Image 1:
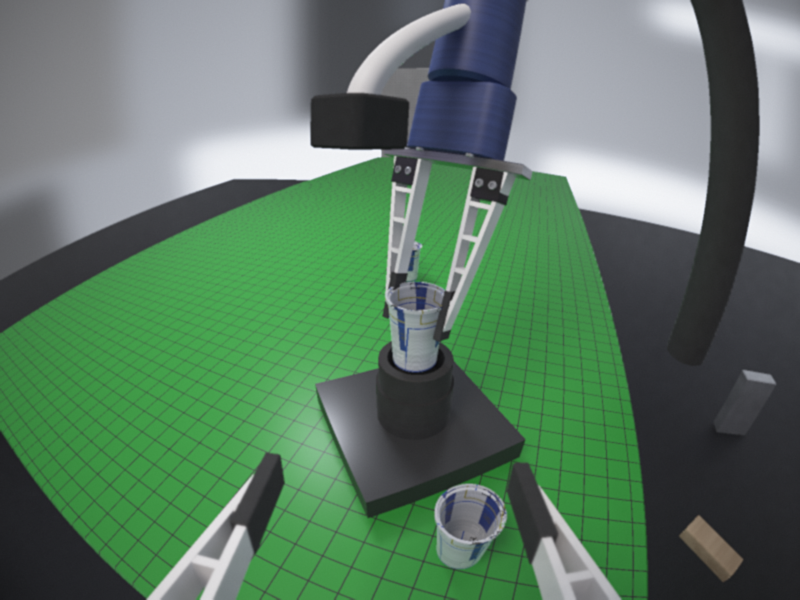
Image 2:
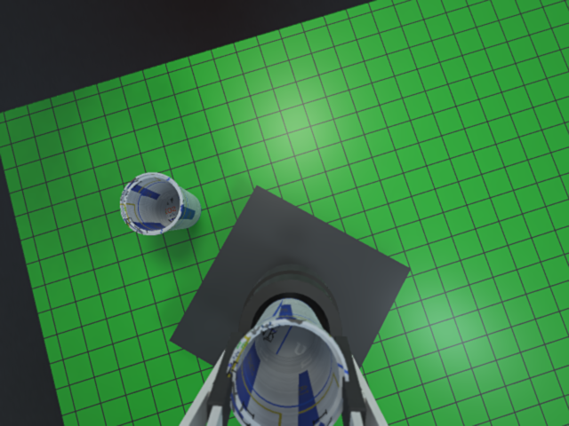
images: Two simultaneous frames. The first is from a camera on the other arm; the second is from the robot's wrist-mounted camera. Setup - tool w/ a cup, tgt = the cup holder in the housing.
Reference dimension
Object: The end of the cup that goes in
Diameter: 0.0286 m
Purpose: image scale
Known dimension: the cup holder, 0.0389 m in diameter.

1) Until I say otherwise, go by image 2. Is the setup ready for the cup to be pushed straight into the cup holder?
Yes. It's lined up and straight, so guide it straight in.
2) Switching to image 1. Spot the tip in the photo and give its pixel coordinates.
(414, 358)
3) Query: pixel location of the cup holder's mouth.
(416, 356)
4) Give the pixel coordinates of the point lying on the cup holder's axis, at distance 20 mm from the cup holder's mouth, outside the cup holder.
(417, 331)
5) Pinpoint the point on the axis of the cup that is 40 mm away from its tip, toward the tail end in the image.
(416, 306)
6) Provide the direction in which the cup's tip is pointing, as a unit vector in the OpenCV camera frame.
[-0.01, 0.88, 0.47]
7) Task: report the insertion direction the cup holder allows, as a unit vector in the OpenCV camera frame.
[-0.01, 0.88, 0.48]
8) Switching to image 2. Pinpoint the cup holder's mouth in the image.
(290, 332)
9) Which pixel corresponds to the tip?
(288, 328)
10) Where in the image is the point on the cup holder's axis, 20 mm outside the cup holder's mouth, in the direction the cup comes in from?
(289, 350)
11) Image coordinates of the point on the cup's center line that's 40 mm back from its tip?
(287, 369)
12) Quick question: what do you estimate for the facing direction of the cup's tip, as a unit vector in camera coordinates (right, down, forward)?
[0.00, 0.07, 1.00]
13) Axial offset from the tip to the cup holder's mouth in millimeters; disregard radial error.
0 mm
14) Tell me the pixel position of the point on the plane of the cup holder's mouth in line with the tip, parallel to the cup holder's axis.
(288, 327)
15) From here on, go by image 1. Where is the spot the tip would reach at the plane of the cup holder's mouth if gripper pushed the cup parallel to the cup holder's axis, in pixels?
(414, 358)
